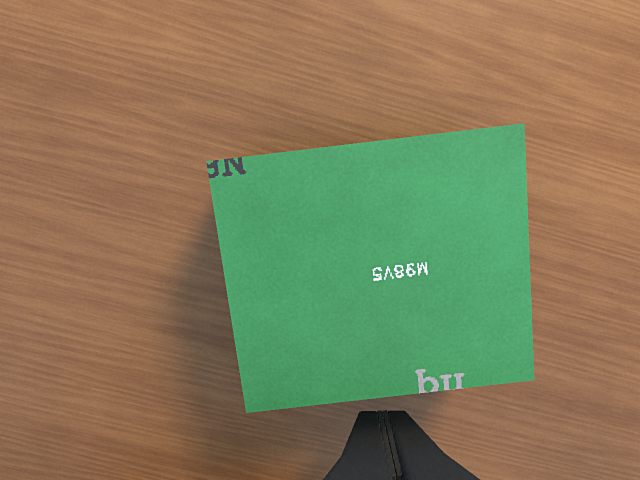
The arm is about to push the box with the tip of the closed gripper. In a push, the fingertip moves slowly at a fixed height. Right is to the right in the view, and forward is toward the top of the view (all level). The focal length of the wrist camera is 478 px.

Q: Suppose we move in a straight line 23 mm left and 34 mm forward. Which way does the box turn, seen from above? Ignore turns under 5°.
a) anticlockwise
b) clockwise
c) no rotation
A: b

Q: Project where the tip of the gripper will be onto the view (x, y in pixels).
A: (313, 317)

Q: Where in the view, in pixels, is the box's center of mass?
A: (368, 257)

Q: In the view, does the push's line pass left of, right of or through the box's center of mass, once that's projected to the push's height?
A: Left of it
